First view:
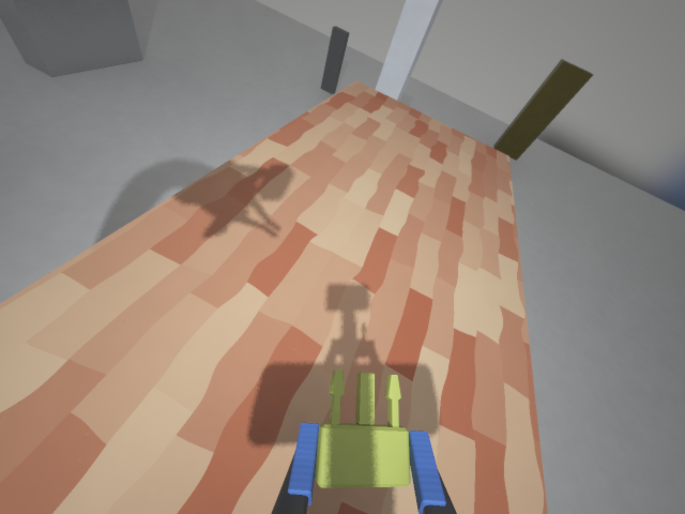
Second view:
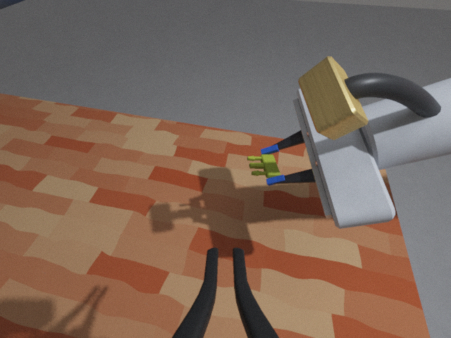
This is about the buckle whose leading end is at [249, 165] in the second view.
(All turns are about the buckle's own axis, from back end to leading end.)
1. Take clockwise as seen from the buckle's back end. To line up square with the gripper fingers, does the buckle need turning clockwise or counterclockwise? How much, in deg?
Counterclockwise, 15°
